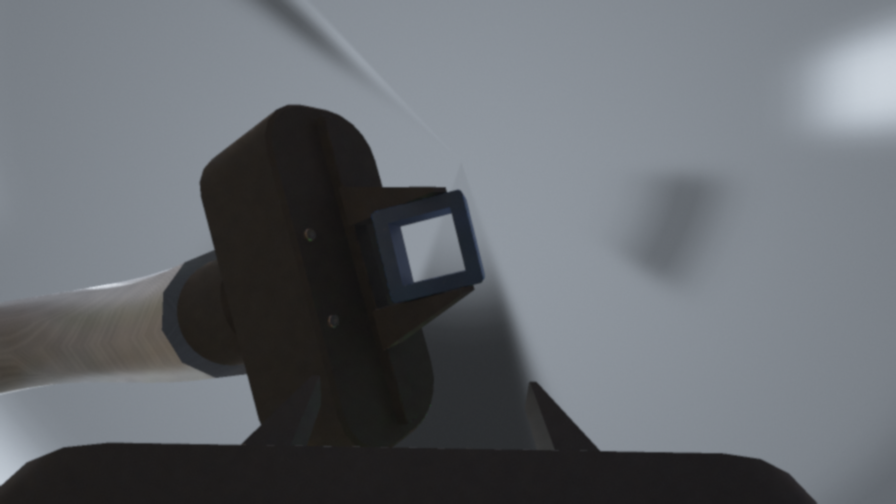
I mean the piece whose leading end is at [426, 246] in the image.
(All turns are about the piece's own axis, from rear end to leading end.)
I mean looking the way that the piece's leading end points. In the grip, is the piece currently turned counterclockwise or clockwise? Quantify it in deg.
counterclockwise, 2°

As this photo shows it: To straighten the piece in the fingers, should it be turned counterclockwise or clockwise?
counterclockwise
